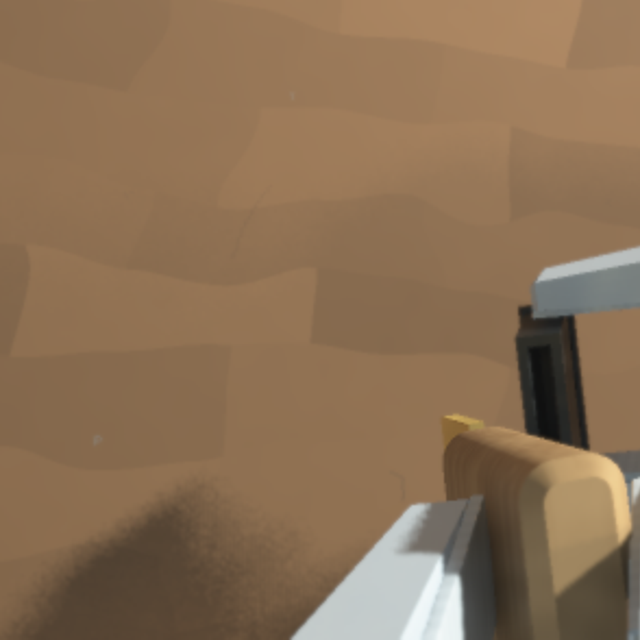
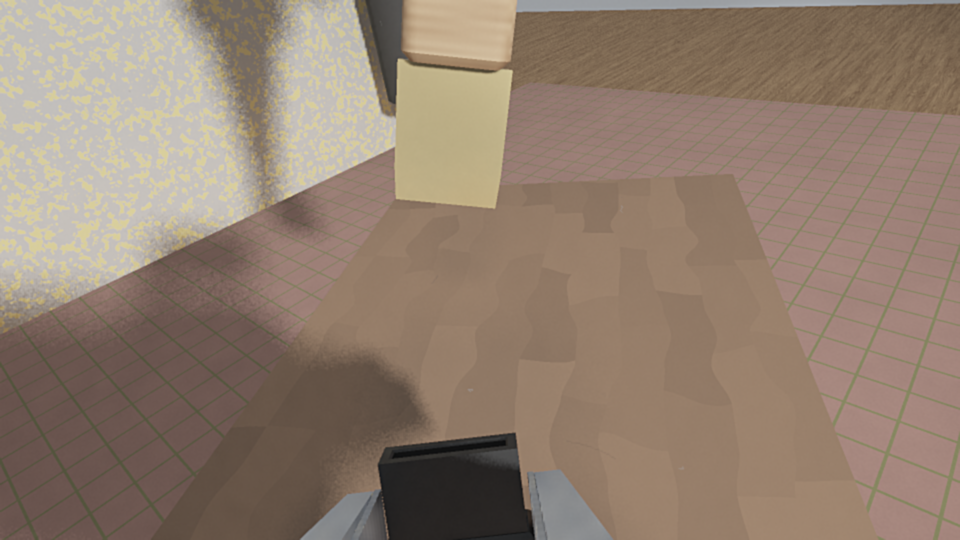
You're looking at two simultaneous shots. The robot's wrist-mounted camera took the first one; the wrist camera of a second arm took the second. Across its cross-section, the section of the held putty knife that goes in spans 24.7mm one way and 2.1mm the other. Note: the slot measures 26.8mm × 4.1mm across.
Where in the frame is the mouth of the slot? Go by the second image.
[448, 447]
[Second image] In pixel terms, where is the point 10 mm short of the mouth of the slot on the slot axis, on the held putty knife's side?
[443, 406]
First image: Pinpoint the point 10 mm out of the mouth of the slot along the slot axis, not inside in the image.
[541, 427]
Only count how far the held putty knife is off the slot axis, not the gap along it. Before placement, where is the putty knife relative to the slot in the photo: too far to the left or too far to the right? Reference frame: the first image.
It's too far to the left.
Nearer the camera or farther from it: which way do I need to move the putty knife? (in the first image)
Farther from it.
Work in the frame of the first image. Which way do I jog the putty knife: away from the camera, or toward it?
away
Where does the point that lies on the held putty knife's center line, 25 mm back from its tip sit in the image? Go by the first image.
[478, 510]
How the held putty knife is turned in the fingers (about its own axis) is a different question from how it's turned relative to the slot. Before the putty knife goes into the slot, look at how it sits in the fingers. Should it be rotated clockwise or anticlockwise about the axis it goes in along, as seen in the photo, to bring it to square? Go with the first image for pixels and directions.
It should be rotated clockwise.
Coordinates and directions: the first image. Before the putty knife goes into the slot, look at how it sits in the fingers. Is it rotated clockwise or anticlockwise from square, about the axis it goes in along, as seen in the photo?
It's rotated anticlockwise from square.
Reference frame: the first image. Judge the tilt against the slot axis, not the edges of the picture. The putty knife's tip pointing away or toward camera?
away
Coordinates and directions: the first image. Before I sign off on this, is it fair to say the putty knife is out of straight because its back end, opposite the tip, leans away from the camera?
No
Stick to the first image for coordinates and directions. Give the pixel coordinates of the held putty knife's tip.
[451, 492]
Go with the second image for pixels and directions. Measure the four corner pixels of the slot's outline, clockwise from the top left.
[393, 450], [505, 437], [505, 445], [390, 458]
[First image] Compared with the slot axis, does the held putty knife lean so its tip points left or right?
Left
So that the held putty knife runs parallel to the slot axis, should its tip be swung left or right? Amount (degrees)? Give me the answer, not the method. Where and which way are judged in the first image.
12 deg right
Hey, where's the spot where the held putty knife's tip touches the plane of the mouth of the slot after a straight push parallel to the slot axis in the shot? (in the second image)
[475, 428]
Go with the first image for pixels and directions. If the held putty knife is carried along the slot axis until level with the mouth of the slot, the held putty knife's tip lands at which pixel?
[496, 388]
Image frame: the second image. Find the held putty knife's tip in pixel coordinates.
[445, 202]
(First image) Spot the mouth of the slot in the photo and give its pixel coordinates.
[546, 411]
